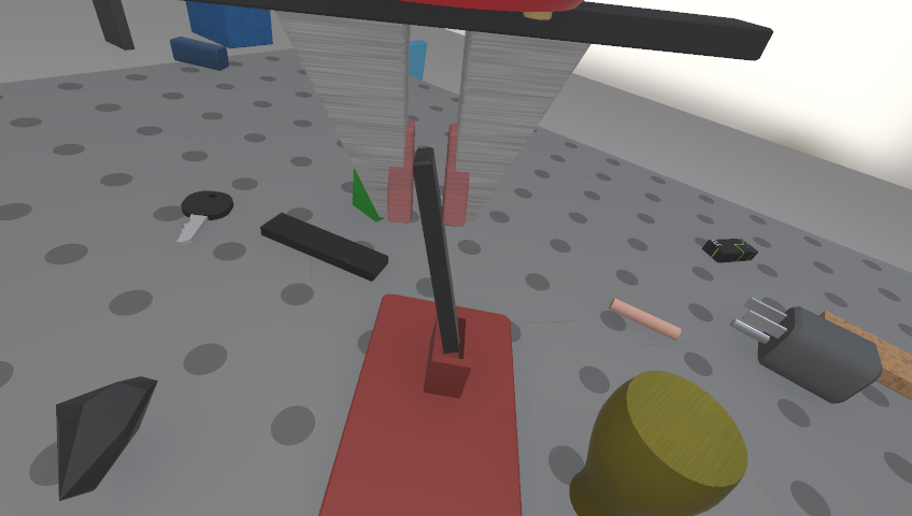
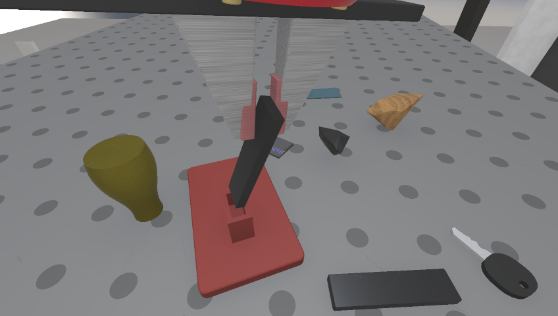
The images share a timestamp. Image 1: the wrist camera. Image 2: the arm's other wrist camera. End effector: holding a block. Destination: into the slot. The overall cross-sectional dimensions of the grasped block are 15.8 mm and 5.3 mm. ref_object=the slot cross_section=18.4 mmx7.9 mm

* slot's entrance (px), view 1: (454,336)
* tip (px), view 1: (451,338)
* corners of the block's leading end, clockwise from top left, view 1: (445,326), (456,325), (457,352), (446,353)
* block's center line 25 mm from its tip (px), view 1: (442,278)
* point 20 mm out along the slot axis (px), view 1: (466,297)
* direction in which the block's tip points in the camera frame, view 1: [0.11, 0.87, 0.48]
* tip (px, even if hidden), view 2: (236,196)
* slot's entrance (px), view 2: (235,203)
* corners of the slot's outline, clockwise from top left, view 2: (226,194), (238,190), (246,214), (231,218)
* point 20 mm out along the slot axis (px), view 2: (231,179)
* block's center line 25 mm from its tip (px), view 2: (247,169)
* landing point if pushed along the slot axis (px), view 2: (236,199)
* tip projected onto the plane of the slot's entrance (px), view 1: (450,342)

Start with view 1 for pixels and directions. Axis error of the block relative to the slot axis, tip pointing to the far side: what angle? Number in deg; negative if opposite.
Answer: -7

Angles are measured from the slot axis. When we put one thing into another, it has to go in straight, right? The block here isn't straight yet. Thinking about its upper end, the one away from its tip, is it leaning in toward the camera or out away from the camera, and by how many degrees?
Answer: Out away from the camera, 7 degrees.

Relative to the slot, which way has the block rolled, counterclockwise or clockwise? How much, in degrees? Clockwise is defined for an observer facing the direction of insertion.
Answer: 5 degrees counterclockwise

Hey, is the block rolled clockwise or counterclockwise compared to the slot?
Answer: counterclockwise

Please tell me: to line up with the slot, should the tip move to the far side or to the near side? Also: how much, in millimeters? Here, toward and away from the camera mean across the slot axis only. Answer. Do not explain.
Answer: 3.3 mm to the far side

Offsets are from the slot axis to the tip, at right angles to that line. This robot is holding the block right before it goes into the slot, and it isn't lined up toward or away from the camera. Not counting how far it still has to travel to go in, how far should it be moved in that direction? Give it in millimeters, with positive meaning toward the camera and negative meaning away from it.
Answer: -3.3 mm

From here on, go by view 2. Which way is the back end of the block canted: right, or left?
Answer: It's canted right.

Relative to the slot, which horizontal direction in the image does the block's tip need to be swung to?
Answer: Right
